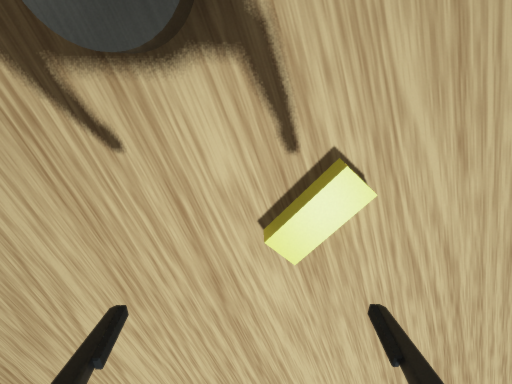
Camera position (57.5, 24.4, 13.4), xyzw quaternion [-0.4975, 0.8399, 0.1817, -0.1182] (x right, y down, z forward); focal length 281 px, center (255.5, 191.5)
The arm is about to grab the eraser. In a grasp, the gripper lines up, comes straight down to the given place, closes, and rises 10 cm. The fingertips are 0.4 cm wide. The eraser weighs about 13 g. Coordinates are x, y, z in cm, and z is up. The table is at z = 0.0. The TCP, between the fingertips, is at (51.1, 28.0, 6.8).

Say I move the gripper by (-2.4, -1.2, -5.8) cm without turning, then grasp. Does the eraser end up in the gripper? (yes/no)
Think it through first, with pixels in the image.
Open fingertips: (218, 242) and (363, 242)
Their height above the table: 1.0 cm
Way in: clear.
The fingers overlap it by 0.2 cm from their tips.
They meet a corner or a slope.
That's too steep for friction to hold.
Answer: no
